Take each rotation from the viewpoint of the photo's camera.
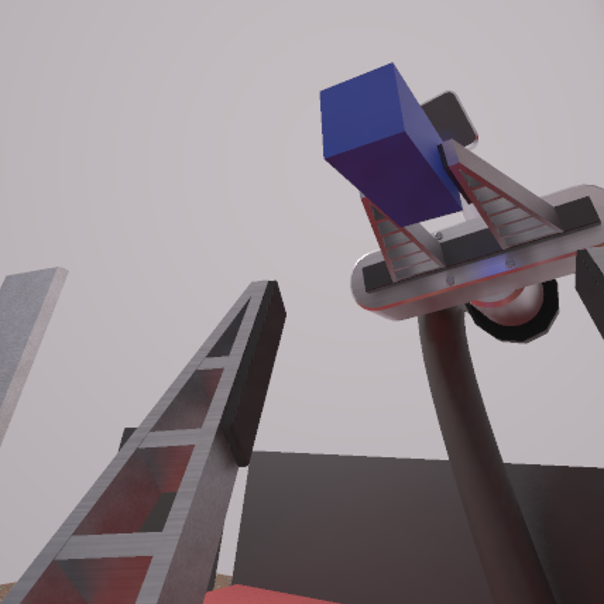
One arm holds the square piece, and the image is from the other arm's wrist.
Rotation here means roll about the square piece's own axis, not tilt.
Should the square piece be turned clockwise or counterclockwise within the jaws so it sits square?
counterclockwise
